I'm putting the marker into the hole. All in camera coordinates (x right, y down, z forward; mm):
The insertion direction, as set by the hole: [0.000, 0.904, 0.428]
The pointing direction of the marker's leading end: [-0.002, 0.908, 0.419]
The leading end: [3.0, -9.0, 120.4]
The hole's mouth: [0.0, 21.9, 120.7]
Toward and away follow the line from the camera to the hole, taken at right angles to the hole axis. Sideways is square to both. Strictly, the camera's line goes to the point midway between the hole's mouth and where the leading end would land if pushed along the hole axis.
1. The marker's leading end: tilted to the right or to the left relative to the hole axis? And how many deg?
0 deg
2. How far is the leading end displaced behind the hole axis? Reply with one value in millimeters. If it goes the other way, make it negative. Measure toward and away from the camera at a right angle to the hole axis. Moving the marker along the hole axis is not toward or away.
13.0
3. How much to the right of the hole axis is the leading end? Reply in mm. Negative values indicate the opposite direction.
2.8
